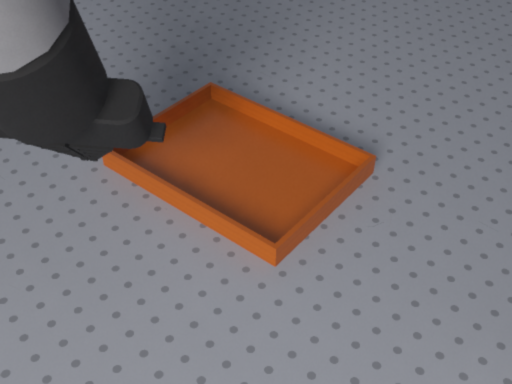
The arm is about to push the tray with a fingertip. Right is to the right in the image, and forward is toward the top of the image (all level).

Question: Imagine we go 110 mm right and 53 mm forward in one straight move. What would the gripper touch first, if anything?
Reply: Nothing
